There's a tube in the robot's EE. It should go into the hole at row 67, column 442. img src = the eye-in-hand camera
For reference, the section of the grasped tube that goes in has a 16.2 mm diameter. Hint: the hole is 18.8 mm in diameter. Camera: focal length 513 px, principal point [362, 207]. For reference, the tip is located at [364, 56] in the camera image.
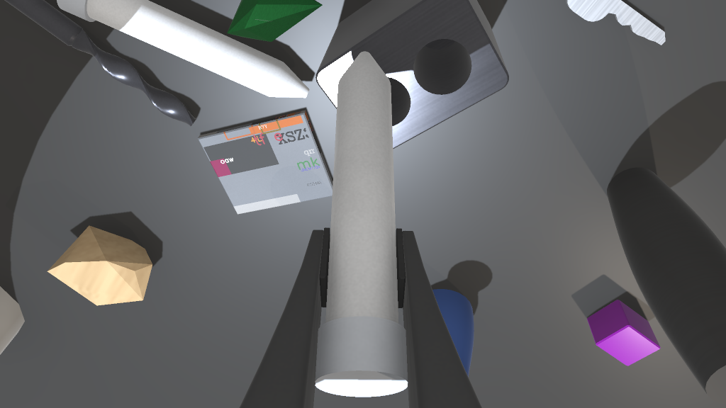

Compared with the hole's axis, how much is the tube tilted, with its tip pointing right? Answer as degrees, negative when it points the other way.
-5
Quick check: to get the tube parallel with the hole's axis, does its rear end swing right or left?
Left
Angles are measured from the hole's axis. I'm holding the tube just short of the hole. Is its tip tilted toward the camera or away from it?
Toward the camera.
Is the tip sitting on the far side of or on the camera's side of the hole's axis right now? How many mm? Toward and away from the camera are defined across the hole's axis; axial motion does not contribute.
Camera's side, 3.0 mm
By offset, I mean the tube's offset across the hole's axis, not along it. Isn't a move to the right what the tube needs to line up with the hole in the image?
Yes
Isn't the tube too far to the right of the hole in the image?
No
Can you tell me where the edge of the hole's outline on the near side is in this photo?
[445, 39]
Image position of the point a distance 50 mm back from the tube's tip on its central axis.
[363, 179]
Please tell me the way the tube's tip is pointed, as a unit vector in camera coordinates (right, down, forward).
[0.01, -0.82, 0.57]
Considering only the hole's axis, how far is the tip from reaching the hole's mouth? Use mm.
2.2 mm
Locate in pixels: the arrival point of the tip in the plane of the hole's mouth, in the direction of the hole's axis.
[365, 54]
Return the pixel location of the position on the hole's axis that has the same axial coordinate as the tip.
[442, 70]
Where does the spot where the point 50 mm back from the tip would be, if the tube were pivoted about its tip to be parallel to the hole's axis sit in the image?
[346, 126]
